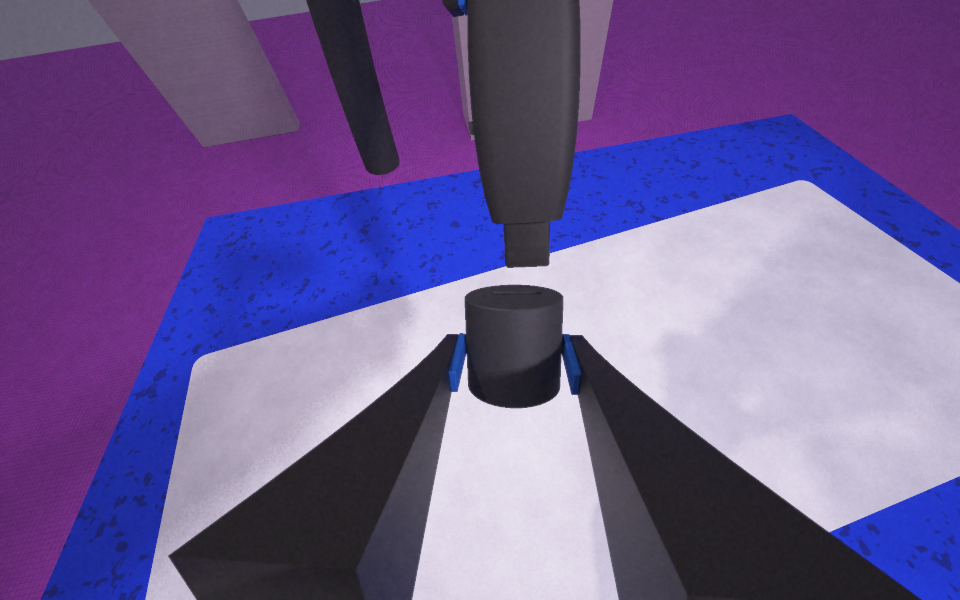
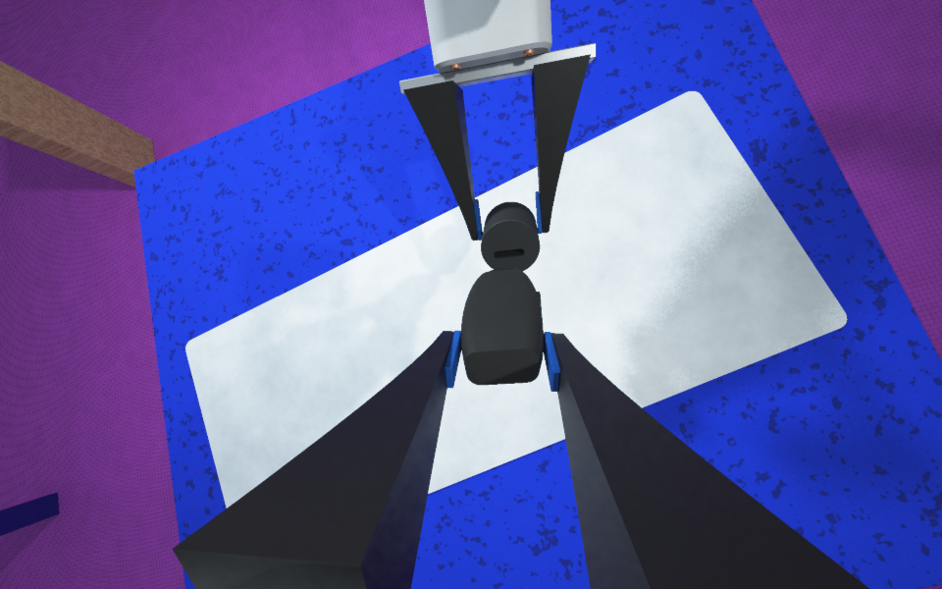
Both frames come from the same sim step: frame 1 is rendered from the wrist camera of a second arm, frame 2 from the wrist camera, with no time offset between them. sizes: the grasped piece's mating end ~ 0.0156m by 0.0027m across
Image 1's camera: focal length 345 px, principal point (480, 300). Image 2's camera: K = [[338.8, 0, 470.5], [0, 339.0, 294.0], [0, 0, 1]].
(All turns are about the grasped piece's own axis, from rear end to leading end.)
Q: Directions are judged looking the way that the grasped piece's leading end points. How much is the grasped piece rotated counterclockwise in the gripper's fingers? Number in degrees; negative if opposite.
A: 6
